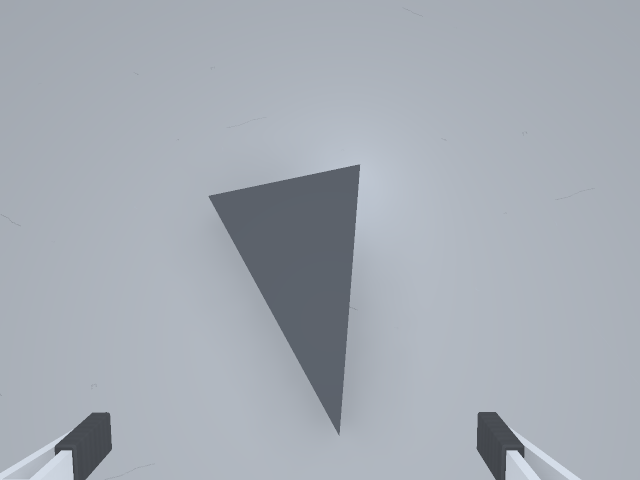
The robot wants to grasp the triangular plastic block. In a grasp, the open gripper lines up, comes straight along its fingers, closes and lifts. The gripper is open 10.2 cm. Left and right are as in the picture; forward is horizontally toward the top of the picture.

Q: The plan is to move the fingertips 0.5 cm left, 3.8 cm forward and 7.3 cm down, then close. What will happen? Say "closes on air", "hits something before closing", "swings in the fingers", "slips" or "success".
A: success
